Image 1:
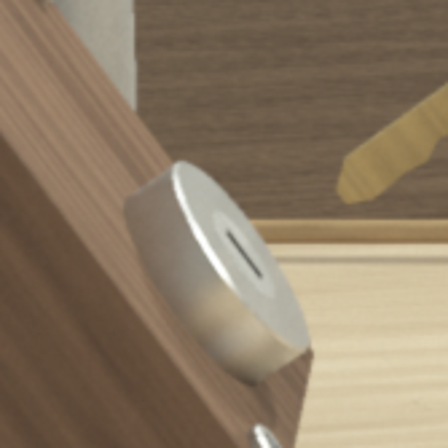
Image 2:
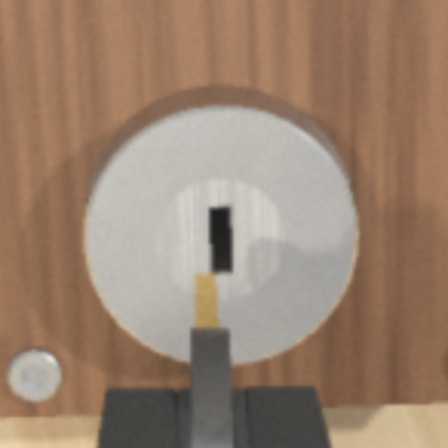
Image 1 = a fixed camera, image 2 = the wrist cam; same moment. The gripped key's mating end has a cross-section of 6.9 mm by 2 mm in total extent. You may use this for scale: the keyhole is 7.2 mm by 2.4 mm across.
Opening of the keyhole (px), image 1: [244, 254]
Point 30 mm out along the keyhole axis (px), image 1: [445, 117]
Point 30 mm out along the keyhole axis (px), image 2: [229, 356]
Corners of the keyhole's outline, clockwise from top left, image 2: [208, 206], [231, 205], [233, 273], [210, 274]
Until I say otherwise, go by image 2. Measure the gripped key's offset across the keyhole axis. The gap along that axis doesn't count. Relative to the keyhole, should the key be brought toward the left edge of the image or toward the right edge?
It should be brought toward the right edge.
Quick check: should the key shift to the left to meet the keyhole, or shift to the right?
It should shift to the right.
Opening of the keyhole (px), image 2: [221, 240]
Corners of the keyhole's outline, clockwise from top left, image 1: [227, 228], [262, 275], [260, 281], [225, 233]
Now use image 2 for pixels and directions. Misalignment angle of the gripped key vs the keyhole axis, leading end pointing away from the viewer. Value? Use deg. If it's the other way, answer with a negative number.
1
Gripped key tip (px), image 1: [341, 195]
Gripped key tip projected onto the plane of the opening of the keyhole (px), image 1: [245, 261]
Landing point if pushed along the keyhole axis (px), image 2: [202, 245]
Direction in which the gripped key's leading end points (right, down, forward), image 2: [0.02, -0.30, 0.95]
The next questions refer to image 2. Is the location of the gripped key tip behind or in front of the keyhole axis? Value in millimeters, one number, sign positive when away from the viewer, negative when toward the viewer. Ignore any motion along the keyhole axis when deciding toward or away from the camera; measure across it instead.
0.4
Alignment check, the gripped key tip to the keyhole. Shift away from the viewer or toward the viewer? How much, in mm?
Toward, 0.4 mm
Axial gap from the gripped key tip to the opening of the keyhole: 14.5 mm
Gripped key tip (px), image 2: [205, 297]
